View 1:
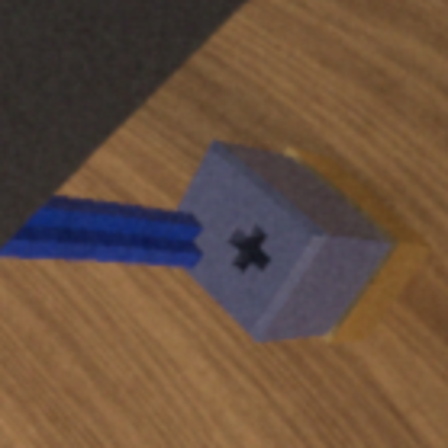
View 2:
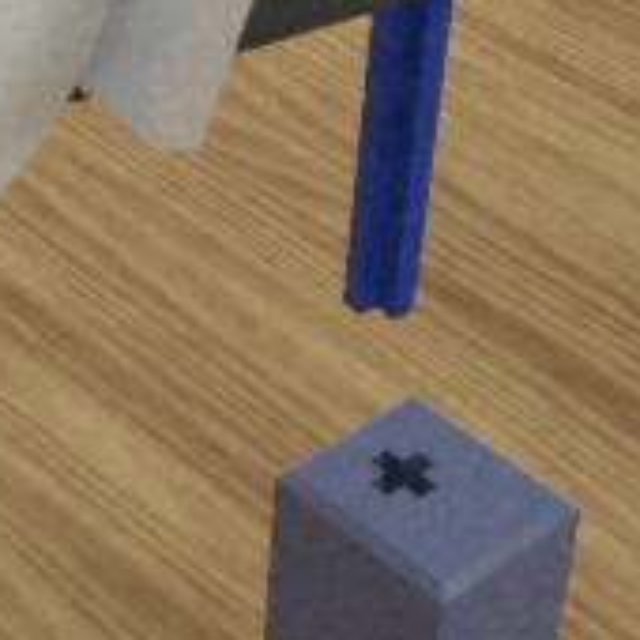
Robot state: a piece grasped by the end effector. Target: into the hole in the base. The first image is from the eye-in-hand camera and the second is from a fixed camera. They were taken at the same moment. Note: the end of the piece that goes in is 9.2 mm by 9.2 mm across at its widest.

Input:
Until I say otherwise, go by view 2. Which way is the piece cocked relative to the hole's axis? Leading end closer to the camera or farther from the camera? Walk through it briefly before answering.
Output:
If it were straight, the piece would be seen about 52° from end-on
It's seen about 49° from end-on
Its rear end leans 52 - 49 = 3° closer to the camera, so its leading end points farther from the camera
So: farther
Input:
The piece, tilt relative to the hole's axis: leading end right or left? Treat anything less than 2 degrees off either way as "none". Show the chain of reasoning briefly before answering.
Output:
Leading end at [379, 299]
30 mm back along its center line: [401, 108]
If it were straight, that would be at [399, 99]
The difference has a component of 2.4 px right
At about 8.6 px/mm, that's 2.4 / 8.6 = 0.3 mm
Its rear end leans asin(0.3 / 30) = 1° that way, so its leading end points left
So: none
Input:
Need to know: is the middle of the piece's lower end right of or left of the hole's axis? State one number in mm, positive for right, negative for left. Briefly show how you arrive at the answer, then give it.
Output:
Leading end at [379, 299], hole at [402, 472]
Gap along the axis ≈ 29.3 mm
Pushed straight in, it lands at [361, 471]
Its miss has a component of 40.8 px left
Scale that way ≈ 7.58 px/mm
Offset = 40.8 / 7.58 = 5.4 mm
So: -5.4
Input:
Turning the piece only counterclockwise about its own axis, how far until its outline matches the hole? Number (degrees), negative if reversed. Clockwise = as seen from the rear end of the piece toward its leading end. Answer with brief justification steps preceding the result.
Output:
Across its leading end, its midline runs from [353, 310] to [404, 288]
Matched to the hole, that would run from [356, 313] to [401, 285]
So it's rolled about 9° clockwise
So: 9
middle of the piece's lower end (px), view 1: [184, 240]
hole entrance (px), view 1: [248, 249]
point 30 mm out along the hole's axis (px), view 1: [156, 247]
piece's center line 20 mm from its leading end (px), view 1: [102, 231]
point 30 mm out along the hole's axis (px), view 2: [423, 295]
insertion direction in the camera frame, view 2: [0.01, 0.81, 0.58]
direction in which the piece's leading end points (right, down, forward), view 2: [0.01, 0.78, 0.63]
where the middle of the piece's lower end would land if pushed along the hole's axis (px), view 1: [272, 244]
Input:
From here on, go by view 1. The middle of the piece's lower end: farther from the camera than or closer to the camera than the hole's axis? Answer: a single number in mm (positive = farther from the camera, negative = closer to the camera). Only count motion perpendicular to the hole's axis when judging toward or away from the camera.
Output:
-5.3
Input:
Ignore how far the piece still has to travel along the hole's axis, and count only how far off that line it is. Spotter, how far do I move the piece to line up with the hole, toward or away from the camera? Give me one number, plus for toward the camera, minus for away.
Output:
-5.3 mm
